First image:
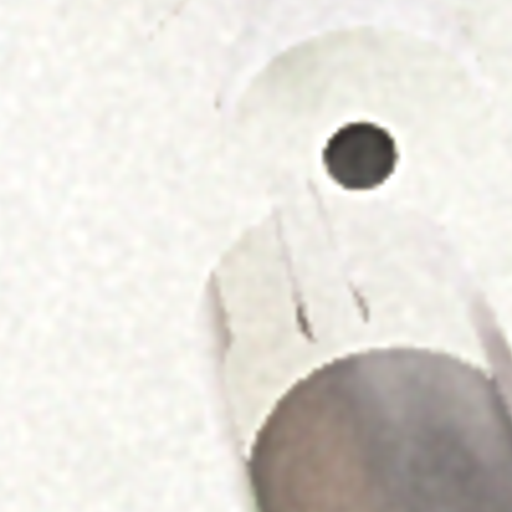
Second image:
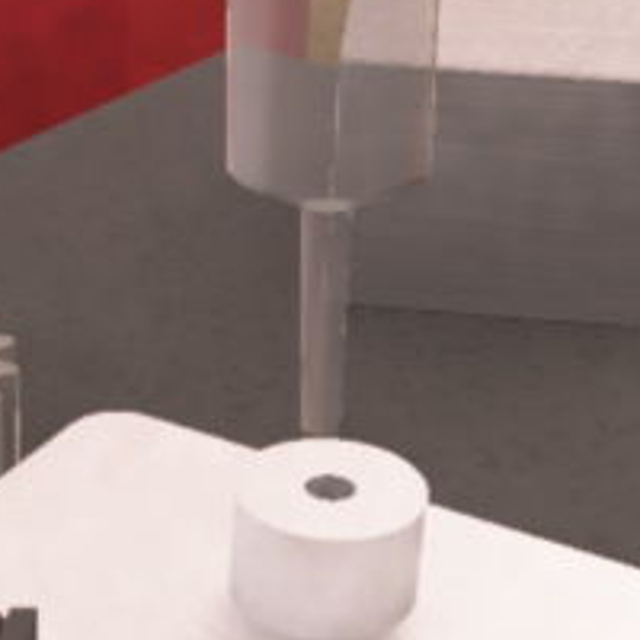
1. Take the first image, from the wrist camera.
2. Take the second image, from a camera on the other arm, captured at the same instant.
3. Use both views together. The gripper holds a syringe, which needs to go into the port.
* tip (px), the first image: [291, 195]
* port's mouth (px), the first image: [360, 156]
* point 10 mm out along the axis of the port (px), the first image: [371, 219]
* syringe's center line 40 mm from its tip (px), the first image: [387, 471]
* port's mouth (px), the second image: [330, 487]
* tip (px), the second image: [321, 426]
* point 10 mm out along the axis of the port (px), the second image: [338, 386]
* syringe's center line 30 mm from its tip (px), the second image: [331, 69]
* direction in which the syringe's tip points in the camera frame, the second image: [0.02, 0.88, 0.48]
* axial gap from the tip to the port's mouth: 8 mm
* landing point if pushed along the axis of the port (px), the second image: [314, 514]
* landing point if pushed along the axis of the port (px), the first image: [285, 143]
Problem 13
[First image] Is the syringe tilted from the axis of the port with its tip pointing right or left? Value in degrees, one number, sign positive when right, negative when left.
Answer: -4.3
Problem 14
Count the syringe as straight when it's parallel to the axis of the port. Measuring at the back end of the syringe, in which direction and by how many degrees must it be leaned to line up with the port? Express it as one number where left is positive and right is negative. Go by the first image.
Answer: +4.3°
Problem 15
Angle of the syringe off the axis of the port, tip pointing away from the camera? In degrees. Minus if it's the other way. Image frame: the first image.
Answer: 2.1
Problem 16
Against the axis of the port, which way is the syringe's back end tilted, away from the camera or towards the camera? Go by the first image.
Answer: towards
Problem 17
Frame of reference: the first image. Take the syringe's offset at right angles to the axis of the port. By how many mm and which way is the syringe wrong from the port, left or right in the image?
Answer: 4 mm left
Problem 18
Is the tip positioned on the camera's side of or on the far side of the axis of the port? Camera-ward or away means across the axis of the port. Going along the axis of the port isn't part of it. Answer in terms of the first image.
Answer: camera's side
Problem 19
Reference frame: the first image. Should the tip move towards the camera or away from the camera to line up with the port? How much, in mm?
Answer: away, 2 mm
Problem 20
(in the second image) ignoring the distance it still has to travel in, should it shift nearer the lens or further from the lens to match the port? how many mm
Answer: further from the lens, 5 mm
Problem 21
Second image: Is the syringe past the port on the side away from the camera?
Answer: No
